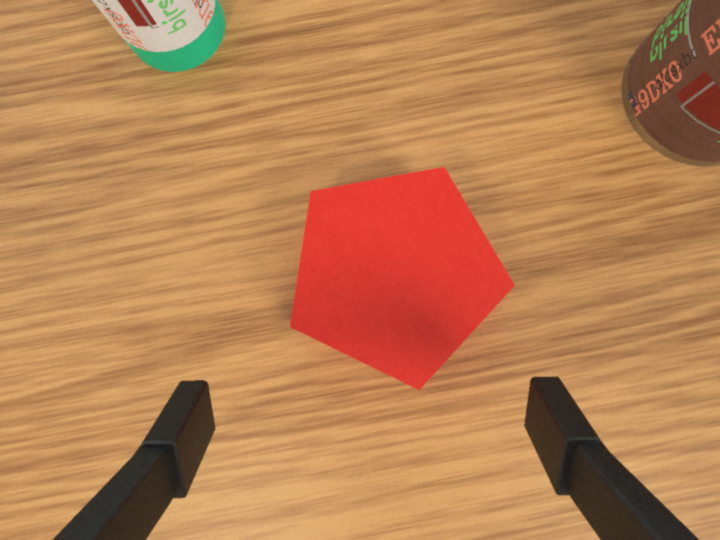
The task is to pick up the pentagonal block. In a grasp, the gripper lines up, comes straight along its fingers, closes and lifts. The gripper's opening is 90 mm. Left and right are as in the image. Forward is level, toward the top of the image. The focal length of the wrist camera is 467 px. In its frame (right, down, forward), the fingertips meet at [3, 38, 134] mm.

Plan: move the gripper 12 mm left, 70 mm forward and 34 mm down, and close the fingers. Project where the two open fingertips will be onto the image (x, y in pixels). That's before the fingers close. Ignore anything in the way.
[218, 202] and [454, 198]

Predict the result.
A finger hits the pentagonal block on the way in.

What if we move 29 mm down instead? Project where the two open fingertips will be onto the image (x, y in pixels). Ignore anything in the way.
[239, 393] and [498, 391]

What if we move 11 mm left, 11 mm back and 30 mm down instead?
[208, 425] and [468, 422]

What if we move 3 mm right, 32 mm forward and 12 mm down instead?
[239, 298] and [519, 295]

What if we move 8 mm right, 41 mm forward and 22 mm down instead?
[263, 275] and [523, 271]
